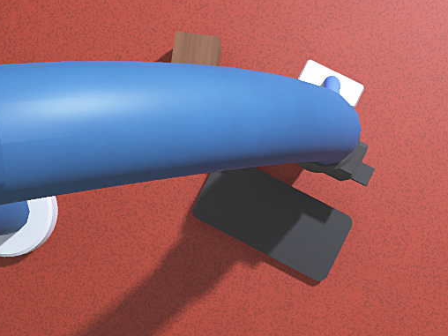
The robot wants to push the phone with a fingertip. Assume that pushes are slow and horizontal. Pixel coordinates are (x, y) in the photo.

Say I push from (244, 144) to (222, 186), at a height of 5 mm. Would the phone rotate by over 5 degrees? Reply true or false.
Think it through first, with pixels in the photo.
In the photo, it goes mostly down.
The center of mass is at (272, 216).
The push's line passes left of the center of mass.
Pushing down, left of the center of mass, turns it counterclockwise.
Answer: true
